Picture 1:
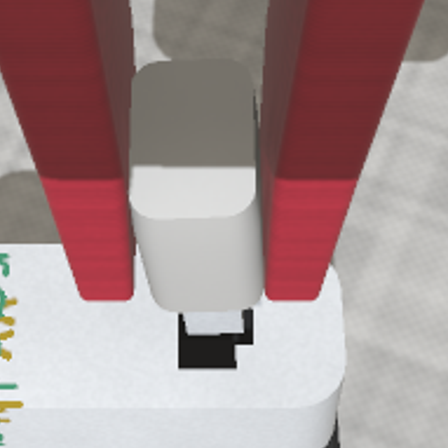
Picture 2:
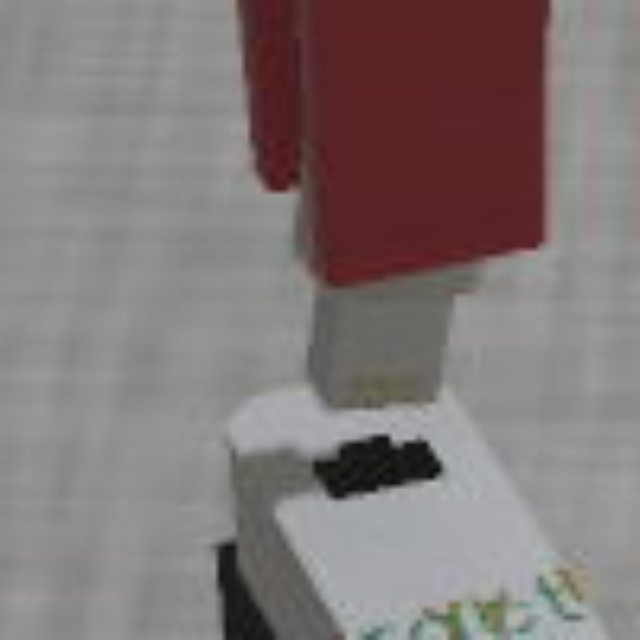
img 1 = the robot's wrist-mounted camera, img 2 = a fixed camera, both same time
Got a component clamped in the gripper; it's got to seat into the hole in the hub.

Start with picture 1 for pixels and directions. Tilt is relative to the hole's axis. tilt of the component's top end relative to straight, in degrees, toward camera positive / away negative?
+9°
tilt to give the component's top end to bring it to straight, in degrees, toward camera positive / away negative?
-9°
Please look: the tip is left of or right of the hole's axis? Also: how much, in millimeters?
1 mm right
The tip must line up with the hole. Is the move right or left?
left
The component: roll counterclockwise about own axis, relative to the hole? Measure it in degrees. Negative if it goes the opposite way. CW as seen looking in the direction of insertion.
0
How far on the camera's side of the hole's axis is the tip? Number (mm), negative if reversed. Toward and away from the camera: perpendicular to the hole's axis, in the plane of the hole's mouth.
0
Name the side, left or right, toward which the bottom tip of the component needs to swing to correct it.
left
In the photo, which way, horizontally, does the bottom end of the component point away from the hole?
Right
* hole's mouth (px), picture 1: [207, 325]
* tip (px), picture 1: [215, 288]
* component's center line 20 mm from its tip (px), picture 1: [204, 218]
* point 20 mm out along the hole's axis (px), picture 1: [207, 238]
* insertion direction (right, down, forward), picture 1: [0.00, 0.60, 0.80]
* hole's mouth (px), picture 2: [378, 469]
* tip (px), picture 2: [370, 390]
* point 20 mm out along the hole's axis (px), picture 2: [368, 300]
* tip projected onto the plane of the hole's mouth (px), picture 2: [375, 464]
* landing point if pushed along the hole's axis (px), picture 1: [214, 325]
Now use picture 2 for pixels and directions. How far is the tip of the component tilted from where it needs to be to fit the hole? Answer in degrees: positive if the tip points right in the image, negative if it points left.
-10°
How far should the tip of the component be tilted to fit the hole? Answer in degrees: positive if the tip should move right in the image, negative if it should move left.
+10°
